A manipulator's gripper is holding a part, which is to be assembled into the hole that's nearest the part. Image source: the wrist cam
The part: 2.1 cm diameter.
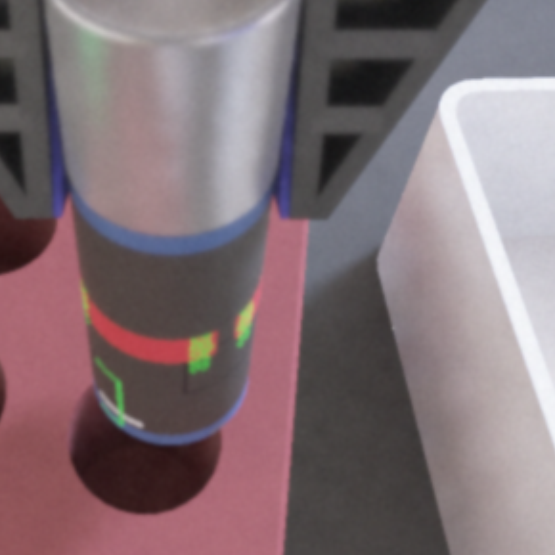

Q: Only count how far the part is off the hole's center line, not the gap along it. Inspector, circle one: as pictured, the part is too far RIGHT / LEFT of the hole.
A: Right
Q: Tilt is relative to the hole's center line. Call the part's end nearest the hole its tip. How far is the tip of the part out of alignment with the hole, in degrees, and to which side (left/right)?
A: 3 degrees, right
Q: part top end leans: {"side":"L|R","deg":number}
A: {"side":"L","deg":3}
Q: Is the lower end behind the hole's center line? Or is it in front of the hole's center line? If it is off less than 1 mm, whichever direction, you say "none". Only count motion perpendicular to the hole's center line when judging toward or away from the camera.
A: Behind
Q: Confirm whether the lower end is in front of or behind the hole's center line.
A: Behind
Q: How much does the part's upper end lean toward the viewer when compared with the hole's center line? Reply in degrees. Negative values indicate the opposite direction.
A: -1
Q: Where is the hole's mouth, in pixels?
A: (144, 435)
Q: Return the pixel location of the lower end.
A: (170, 370)
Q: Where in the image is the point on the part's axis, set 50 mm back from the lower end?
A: (171, 121)
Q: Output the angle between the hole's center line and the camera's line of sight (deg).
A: 22°
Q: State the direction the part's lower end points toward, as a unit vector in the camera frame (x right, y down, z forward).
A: [0.02, 0.67, 0.74]
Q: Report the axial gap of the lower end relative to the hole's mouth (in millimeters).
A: 10 mm
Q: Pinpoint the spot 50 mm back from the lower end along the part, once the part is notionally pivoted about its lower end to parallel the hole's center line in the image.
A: (199, 131)
